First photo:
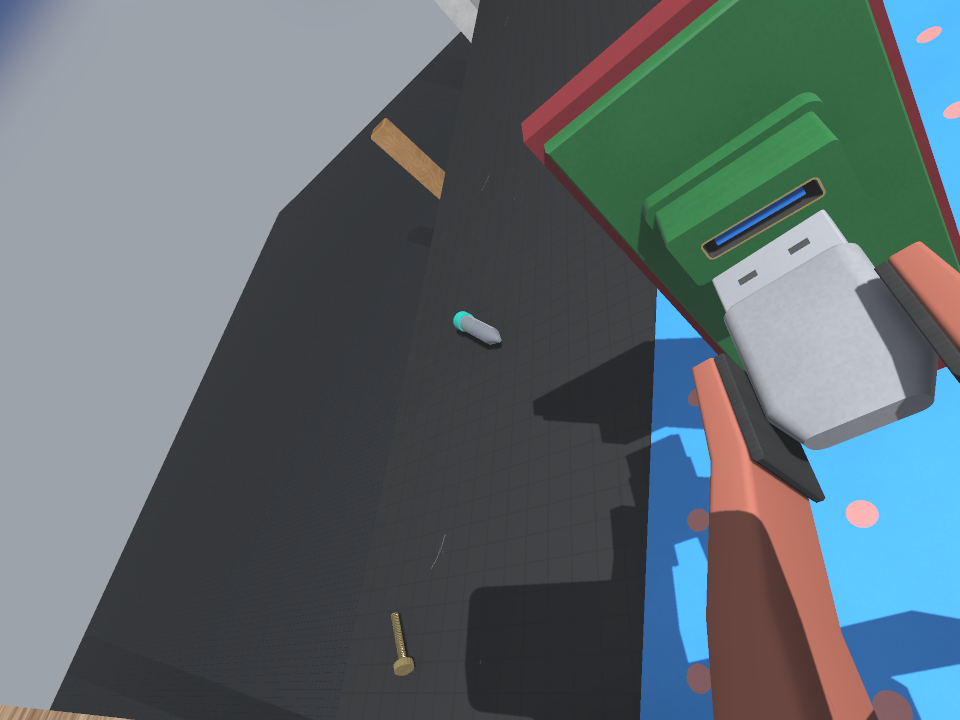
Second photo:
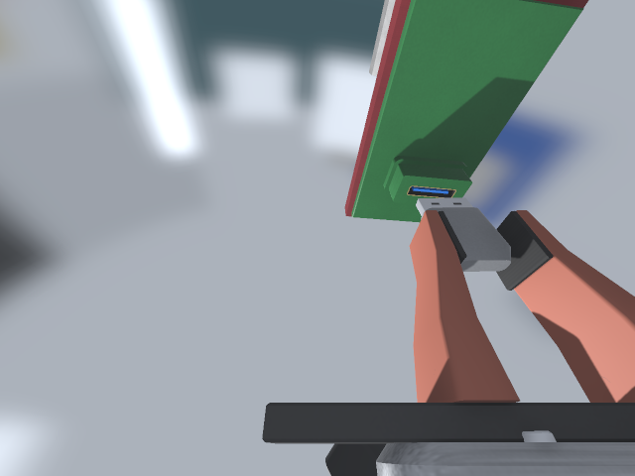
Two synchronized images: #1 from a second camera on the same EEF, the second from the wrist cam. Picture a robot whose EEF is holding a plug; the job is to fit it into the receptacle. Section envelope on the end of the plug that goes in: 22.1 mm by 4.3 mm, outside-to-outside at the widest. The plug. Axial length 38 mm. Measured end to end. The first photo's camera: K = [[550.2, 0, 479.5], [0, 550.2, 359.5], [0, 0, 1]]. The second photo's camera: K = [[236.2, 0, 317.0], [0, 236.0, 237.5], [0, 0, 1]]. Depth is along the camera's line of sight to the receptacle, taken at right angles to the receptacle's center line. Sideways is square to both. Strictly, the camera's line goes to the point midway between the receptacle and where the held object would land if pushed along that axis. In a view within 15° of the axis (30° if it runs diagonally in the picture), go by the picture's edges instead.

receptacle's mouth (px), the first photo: (760, 221)
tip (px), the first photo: (768, 251)
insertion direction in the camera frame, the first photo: [-0.01, -0.75, 0.66]
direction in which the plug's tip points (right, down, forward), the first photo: [-0.05, -0.79, 0.62]
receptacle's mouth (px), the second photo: (431, 192)
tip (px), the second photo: (440, 201)
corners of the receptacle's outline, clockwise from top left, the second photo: (411, 186), (456, 190), (451, 198), (407, 194)
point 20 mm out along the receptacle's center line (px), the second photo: (446, 220)
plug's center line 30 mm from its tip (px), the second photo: (472, 248)
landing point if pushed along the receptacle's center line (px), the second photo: (434, 191)
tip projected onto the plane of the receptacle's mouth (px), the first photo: (754, 227)

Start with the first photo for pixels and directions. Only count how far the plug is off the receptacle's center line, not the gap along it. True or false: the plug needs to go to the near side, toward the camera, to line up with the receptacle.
True

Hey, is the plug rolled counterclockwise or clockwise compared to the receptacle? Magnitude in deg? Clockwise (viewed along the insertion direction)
counterclockwise, 5.9 degrees

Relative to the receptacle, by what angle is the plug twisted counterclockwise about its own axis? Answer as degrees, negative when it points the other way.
5.9

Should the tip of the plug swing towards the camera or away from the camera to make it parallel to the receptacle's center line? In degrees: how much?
away, 3.9 degrees

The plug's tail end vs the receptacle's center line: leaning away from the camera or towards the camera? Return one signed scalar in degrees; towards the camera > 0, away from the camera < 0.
-3.9
